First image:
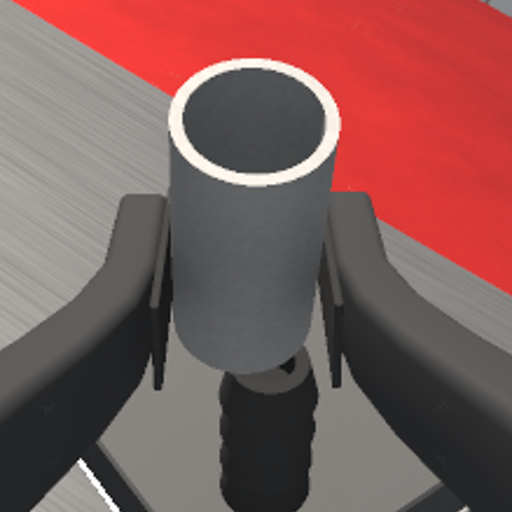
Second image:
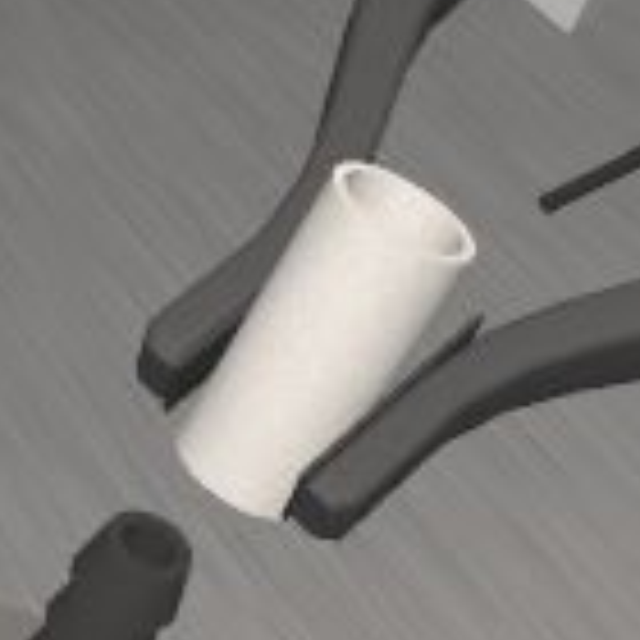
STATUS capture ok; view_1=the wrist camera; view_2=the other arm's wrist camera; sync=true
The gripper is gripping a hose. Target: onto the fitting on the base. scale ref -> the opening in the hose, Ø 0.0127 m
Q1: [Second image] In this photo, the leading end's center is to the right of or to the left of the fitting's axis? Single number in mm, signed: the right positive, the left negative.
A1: +4.2
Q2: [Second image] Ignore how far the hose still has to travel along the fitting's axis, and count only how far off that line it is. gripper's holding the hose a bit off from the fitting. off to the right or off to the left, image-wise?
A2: to the right
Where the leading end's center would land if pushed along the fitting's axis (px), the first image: [241, 383]
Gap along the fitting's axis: 12.5 mm
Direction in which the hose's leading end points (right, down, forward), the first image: [-0.03, 0.72, 0.70]
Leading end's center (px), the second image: [242, 471]
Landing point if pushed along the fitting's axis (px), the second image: [191, 554]
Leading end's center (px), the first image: [242, 315]
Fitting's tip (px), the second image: [149, 544]
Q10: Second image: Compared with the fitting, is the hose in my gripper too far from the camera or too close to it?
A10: It's too far from the camera.
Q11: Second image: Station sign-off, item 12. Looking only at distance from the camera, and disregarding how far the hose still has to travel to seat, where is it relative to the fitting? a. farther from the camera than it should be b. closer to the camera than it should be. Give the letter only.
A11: a
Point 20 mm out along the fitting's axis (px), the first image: [274, 247]
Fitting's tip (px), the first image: [270, 361]
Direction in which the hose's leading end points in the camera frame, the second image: [-0.47, 0.72, 0.50]
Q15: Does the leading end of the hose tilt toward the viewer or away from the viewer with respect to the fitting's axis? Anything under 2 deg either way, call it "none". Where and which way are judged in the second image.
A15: Toward
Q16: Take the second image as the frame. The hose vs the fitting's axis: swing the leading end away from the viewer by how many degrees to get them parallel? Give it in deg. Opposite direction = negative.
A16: +7
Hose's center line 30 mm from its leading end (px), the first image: [253, 132]
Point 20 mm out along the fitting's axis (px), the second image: [231, 406]
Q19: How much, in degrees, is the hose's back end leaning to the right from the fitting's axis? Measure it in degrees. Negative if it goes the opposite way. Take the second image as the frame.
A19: +1
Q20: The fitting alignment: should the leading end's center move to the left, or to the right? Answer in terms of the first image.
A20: Right
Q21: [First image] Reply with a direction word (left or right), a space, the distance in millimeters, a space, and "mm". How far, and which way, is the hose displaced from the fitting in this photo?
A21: left 3.3 mm
